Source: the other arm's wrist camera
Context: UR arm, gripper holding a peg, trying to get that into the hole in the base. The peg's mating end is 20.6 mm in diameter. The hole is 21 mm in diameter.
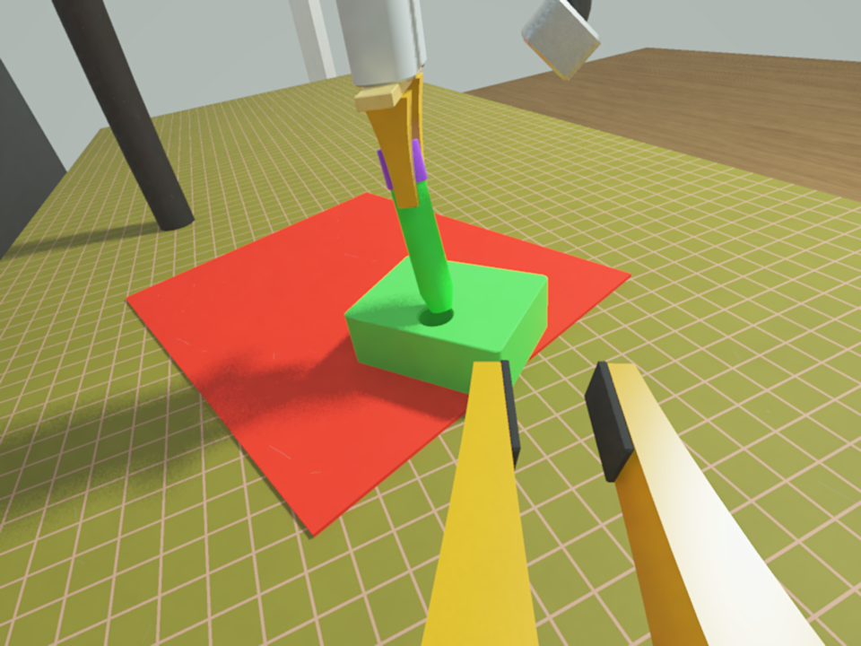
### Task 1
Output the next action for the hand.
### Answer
Tilt the peg's tail end 6° right and 15° closer to the camera, pivoting on its bottom. Shift the peg 4.4 mm left and 3.2 mm closer to the camera. Then slide it straight in.
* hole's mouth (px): (435, 315)
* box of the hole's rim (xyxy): [418, 305, 452, 325]
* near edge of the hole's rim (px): (436, 325)
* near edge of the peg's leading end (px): (441, 312)
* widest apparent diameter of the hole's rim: 34 px
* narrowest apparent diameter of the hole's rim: 20 px
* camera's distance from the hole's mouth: 29.1 cm
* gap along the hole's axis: 2.0 mm
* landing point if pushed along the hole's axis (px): (442, 311)
